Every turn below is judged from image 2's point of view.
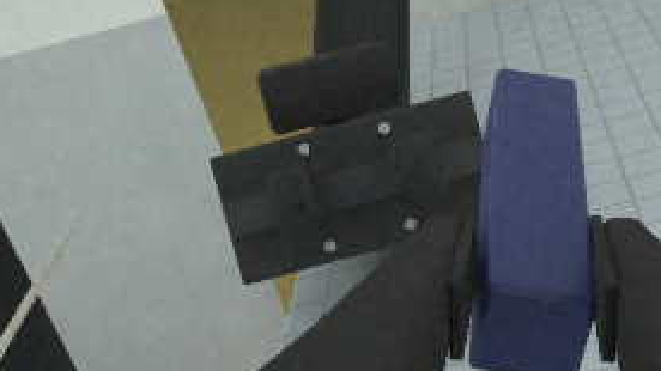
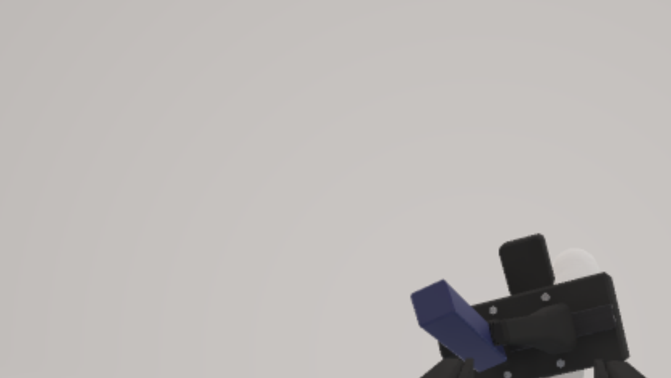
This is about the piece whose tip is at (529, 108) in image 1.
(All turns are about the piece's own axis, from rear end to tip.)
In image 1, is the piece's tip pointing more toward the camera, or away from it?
Away
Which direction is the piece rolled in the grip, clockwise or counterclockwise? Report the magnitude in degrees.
Counterclockwise, 10.7°
